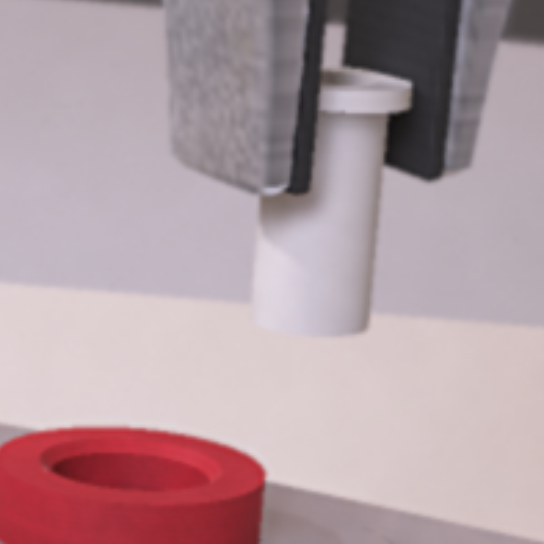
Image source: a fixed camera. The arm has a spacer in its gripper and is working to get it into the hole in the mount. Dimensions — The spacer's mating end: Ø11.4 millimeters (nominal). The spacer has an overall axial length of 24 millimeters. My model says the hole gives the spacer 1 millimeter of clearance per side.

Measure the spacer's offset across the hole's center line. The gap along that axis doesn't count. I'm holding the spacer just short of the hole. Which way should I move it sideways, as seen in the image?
Left.

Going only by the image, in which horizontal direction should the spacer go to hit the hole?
Leftward

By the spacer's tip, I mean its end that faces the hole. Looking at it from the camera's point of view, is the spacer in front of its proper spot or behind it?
behind

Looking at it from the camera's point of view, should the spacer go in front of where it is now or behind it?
front

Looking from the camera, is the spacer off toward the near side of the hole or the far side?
Far side
